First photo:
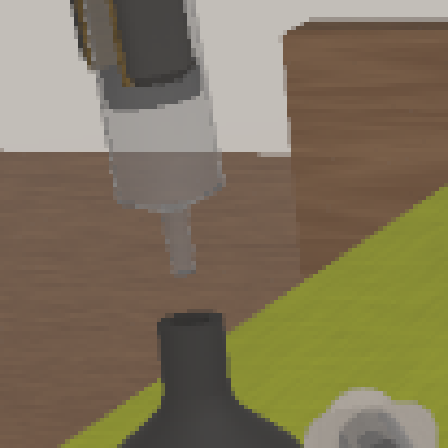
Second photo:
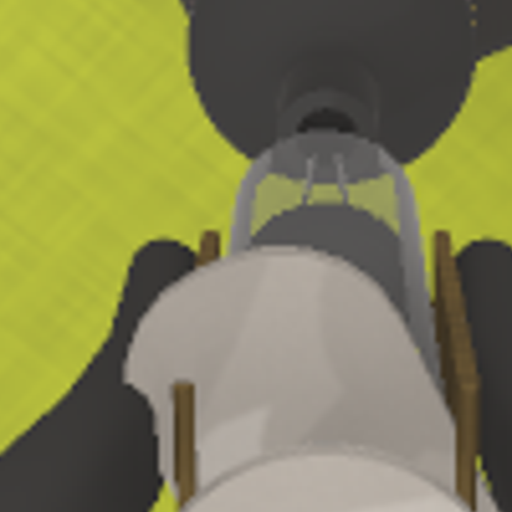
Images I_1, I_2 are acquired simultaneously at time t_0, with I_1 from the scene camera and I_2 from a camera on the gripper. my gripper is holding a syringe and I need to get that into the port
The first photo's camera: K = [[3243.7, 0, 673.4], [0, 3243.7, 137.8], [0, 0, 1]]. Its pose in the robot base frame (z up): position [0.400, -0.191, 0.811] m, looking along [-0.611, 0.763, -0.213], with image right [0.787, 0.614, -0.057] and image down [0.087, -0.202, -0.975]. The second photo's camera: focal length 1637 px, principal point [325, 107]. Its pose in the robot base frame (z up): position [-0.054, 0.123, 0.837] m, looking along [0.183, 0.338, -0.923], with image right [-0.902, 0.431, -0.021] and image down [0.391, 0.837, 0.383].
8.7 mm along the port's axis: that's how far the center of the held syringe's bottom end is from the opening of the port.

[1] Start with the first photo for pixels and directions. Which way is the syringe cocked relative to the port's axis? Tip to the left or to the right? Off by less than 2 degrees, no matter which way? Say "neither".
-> right
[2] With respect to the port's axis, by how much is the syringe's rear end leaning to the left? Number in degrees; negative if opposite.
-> 4
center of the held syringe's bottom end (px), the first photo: [184, 272]
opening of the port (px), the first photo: [190, 320]
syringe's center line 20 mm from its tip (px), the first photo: [166, 164]
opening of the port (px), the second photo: [327, 137]
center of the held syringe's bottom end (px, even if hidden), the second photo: [325, 166]
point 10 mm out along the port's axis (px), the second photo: [325, 173]
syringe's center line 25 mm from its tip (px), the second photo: [325, 257]
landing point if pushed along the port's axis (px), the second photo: [327, 135]
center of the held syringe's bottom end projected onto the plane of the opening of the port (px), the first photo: [188, 320]
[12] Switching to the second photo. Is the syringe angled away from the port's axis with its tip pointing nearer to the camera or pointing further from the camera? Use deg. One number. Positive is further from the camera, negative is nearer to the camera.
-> 4
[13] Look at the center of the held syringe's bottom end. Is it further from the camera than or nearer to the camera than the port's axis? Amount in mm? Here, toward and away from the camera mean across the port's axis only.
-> 0.3 mm nearer
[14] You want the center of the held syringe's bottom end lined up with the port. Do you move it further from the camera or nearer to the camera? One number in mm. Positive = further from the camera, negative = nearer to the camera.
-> 0.3
